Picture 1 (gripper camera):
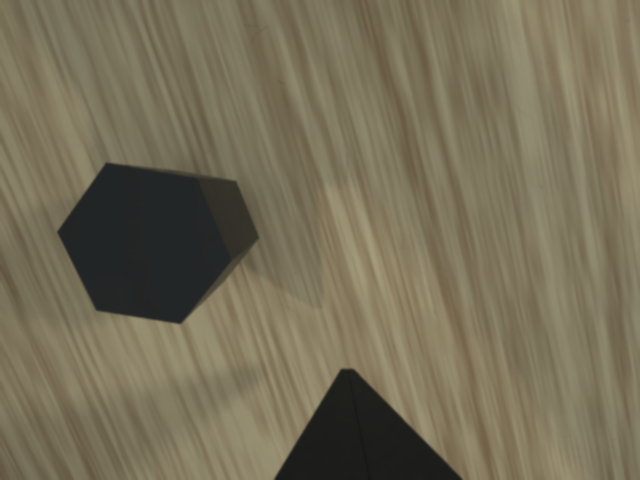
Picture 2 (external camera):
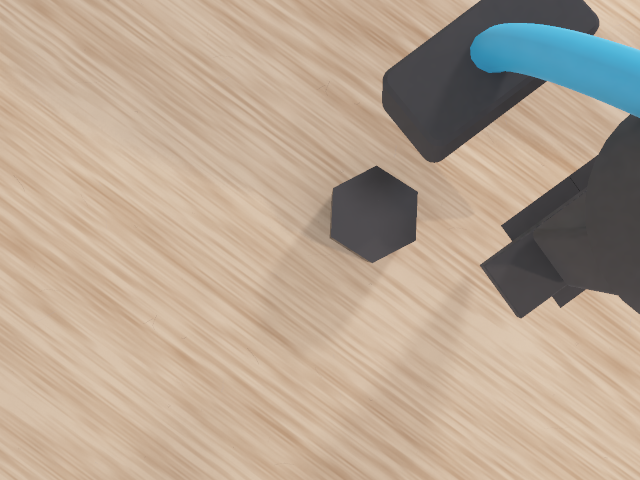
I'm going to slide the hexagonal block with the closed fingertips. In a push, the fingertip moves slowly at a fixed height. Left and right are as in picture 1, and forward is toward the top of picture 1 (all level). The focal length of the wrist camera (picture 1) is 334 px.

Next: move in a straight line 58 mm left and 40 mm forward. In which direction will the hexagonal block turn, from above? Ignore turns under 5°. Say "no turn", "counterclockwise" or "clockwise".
clockwise

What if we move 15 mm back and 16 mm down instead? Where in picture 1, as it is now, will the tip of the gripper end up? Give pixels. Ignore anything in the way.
(343, 386)
